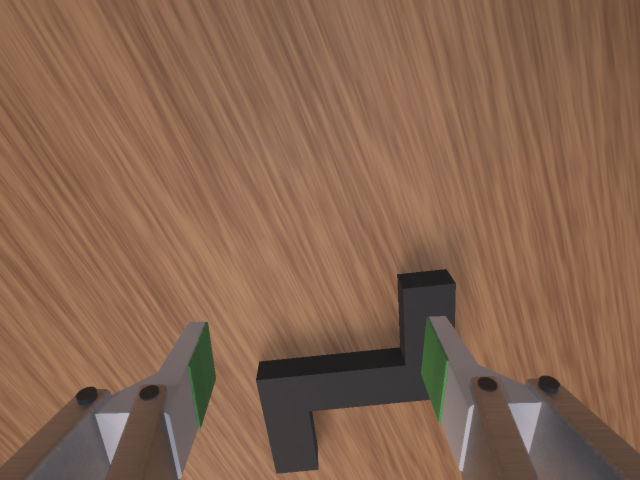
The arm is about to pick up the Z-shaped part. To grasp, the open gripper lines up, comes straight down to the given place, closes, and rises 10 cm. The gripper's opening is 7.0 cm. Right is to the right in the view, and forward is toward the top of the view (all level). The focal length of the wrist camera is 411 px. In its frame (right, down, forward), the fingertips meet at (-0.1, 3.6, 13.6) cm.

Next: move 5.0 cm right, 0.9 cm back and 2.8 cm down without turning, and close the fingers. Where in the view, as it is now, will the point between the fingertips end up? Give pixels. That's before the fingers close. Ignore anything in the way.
(440, 320)

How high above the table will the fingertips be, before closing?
2.0 cm

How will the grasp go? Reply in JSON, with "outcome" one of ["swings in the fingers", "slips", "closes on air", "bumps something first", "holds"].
{"outcome": "closes on air"}

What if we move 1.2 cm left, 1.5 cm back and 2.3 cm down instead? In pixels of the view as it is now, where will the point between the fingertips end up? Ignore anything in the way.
(287, 342)

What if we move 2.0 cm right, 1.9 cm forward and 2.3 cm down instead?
(373, 265)
